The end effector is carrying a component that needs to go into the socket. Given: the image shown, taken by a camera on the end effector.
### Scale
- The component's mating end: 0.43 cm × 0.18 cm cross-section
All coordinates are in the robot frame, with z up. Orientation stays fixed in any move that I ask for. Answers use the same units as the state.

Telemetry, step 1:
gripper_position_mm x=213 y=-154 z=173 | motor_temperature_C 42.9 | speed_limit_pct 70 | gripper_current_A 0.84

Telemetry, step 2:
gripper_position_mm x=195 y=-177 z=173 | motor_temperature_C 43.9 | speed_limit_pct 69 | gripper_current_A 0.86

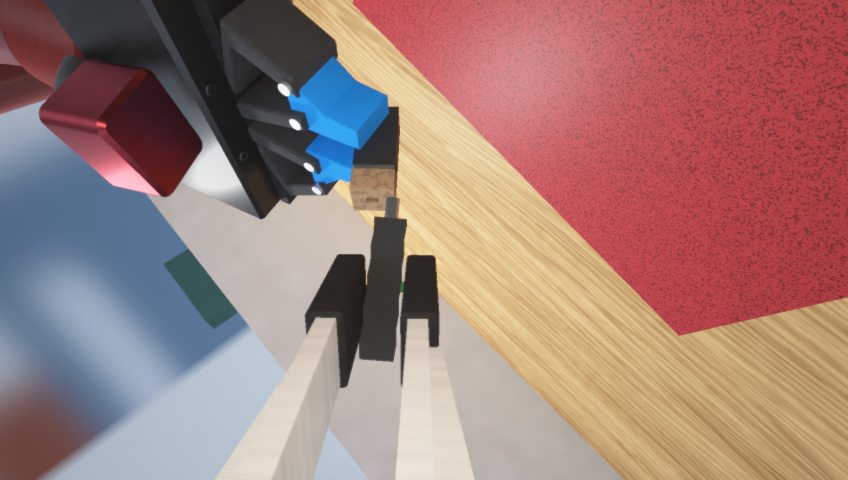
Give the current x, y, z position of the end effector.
x=195 y=-177 z=173
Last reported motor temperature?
43.9 C
